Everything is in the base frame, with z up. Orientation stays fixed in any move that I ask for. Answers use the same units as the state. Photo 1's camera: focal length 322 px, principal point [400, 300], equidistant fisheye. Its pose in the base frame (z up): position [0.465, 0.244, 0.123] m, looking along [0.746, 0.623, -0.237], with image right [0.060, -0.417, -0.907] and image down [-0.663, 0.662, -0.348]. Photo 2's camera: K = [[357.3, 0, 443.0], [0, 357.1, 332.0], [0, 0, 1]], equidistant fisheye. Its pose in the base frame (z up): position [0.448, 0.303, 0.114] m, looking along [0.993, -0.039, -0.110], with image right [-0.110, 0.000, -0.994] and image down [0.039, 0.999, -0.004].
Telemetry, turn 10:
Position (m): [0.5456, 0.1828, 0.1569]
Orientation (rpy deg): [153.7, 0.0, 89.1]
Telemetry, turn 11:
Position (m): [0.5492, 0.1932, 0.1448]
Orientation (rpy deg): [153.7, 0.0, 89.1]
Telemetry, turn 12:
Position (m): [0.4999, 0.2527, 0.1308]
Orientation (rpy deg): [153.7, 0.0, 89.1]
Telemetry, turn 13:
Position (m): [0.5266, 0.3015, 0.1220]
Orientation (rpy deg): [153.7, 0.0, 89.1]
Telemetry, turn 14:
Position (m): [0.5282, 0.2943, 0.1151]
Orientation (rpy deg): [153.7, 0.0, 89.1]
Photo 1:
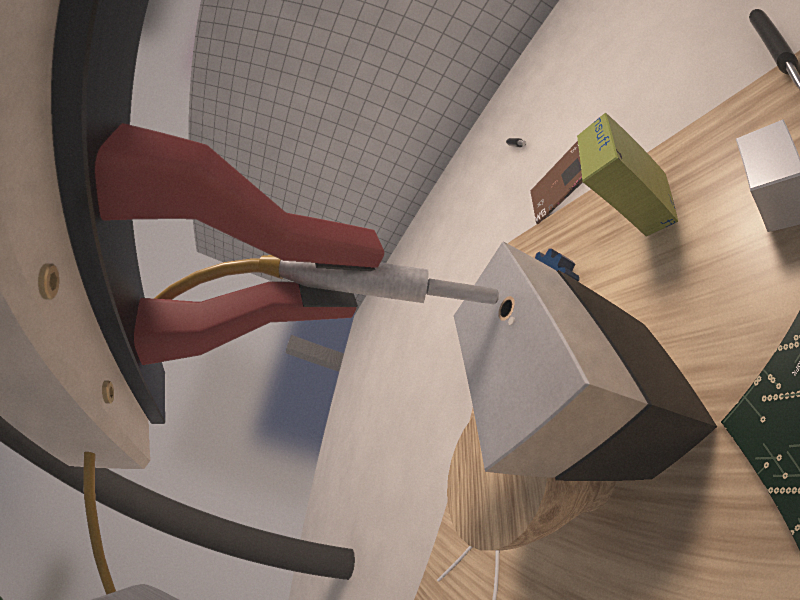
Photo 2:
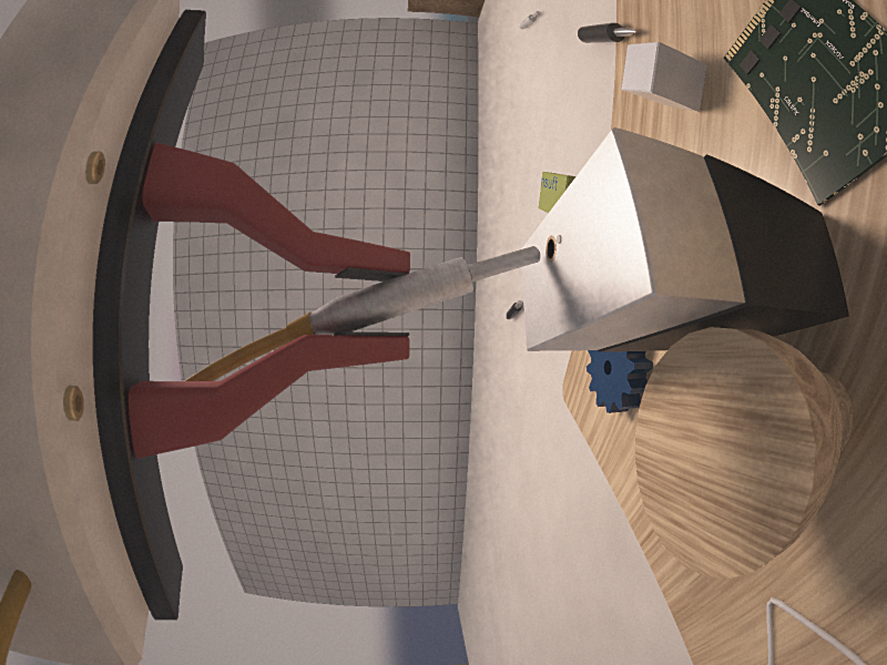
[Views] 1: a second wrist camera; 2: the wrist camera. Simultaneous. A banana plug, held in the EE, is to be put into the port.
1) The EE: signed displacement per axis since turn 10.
[-0.0174, 0.1115, -0.0418]

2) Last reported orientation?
[153.7, 0.0, 89.1]

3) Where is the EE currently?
[0.5282, 0.2943, 0.1151]

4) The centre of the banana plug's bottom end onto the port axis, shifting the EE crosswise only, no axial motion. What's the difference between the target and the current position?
[-0.0035, -0.0003, 0.0000]
